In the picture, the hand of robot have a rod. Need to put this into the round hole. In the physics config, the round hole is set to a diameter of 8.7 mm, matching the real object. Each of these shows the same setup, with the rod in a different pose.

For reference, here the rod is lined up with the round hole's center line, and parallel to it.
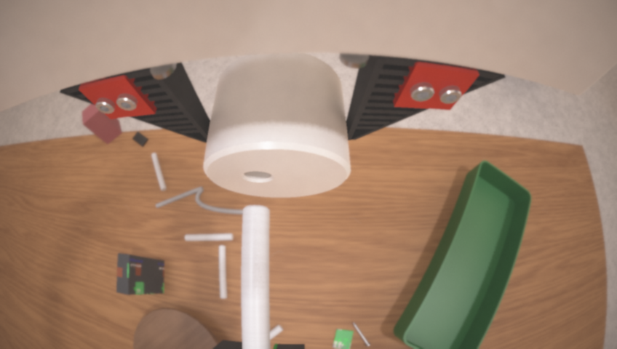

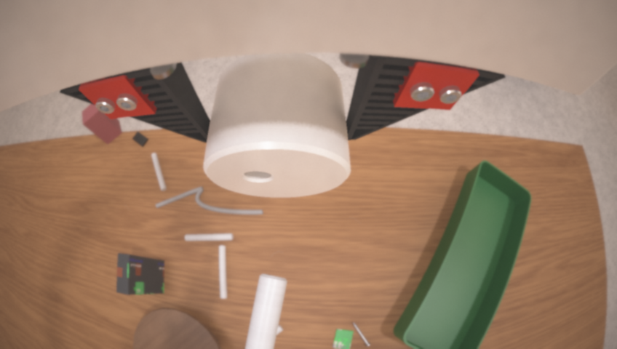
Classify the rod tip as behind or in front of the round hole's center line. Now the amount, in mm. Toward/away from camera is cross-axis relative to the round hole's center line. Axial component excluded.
0.0 mm
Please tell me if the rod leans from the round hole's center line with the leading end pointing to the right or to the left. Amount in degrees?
11.5 degrees right
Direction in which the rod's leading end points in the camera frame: [0.18, -0.91, 0.37]
